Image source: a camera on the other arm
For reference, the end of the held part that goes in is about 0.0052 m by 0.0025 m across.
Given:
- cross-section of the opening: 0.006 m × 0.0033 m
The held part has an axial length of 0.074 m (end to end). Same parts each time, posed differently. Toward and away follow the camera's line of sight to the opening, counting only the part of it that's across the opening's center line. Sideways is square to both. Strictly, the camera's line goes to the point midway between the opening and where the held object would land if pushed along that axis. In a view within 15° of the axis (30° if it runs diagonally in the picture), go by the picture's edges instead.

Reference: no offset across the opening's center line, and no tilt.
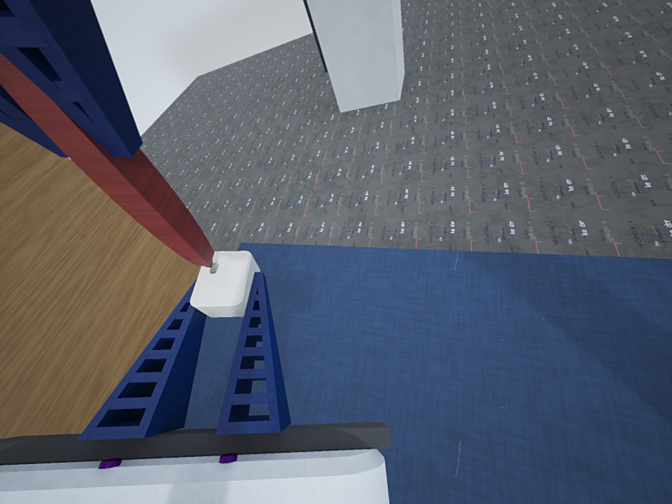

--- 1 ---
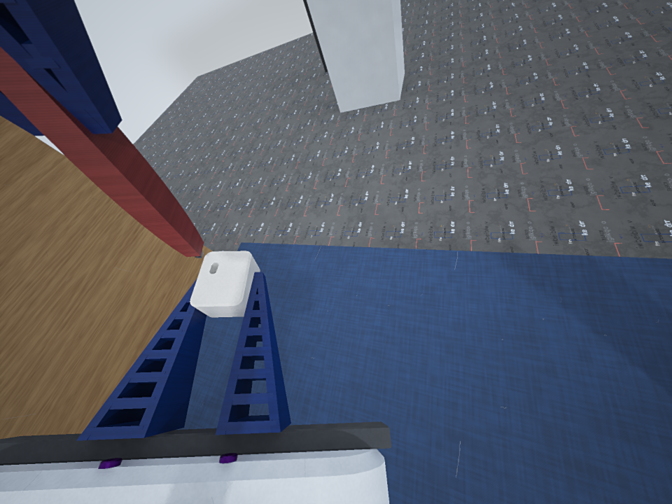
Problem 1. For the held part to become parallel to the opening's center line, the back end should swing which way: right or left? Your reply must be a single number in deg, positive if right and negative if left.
0
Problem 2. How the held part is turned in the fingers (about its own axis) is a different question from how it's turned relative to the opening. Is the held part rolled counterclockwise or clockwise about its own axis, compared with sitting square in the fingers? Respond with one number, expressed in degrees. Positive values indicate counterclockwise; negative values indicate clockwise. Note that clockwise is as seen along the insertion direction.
0
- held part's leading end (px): (201, 255)
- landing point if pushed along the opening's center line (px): (208, 263)

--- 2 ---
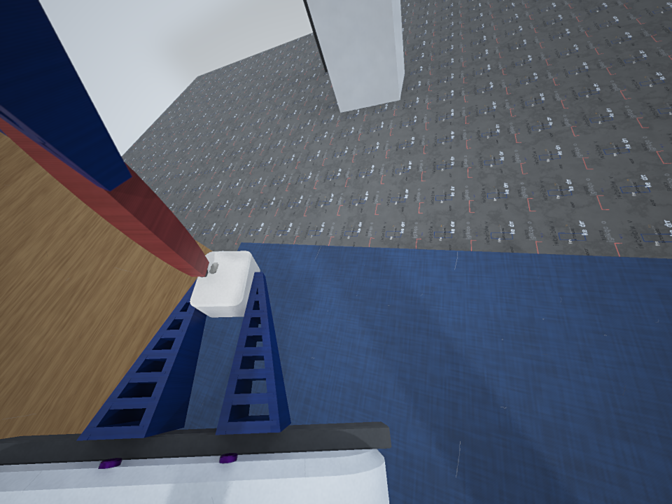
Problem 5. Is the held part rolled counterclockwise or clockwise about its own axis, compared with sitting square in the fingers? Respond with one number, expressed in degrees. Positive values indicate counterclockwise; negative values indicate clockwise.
26
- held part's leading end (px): (206, 274)
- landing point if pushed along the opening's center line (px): (206, 274)

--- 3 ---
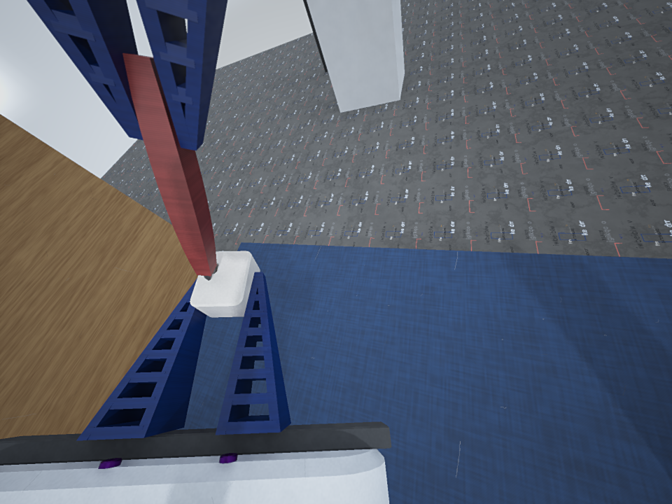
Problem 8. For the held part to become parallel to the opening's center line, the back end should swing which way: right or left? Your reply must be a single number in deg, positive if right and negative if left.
-19
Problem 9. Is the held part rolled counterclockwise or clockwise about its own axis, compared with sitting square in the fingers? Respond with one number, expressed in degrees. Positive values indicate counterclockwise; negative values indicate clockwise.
-2
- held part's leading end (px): (209, 278)
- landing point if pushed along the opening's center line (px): (210, 279)

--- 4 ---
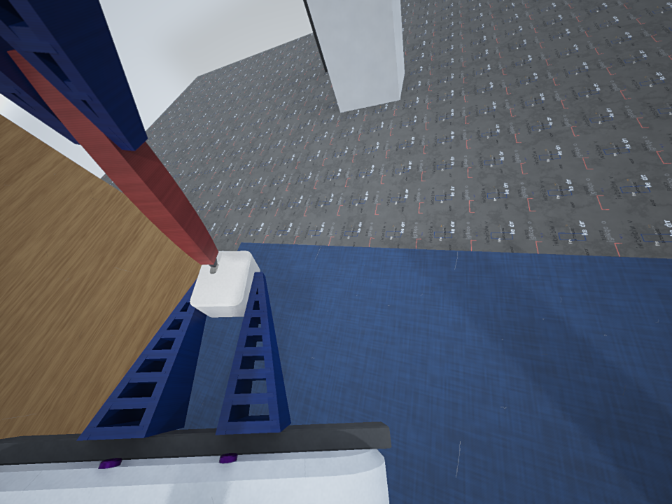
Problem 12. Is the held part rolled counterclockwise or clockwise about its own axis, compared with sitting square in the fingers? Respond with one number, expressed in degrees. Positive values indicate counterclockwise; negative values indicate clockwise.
9
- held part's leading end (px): (215, 264)
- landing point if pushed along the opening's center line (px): (216, 266)

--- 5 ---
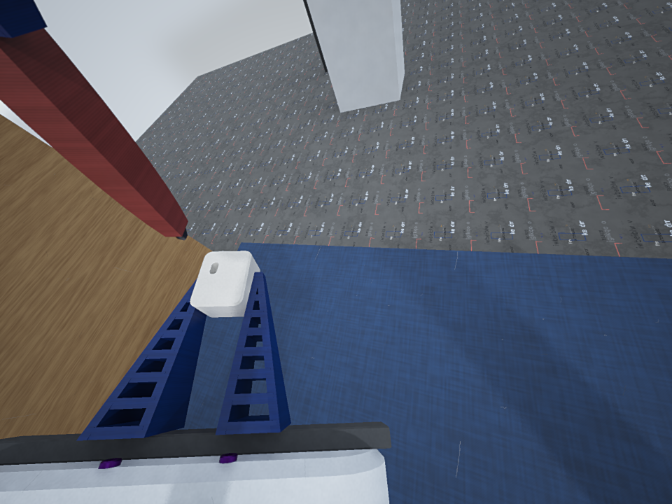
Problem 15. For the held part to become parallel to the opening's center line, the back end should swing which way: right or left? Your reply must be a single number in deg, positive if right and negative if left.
0
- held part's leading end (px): (185, 237)
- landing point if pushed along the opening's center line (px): (213, 268)

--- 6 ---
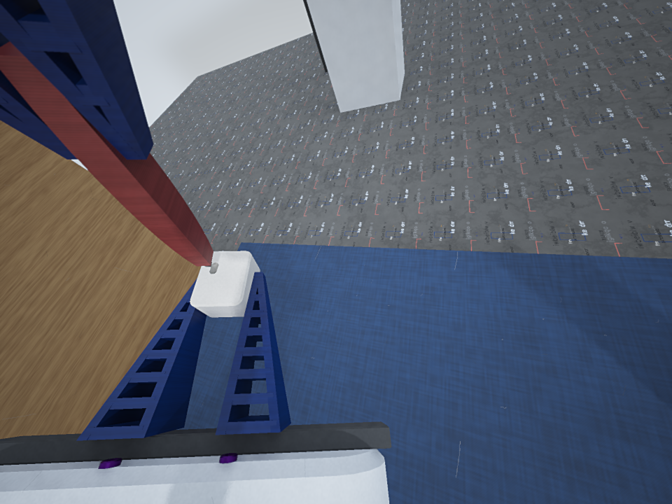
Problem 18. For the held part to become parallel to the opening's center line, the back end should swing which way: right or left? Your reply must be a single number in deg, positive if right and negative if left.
-1
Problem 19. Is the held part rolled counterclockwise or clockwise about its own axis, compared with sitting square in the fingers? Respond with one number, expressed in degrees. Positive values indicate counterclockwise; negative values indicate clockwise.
0
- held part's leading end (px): (210, 264)
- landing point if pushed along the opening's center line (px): (213, 268)
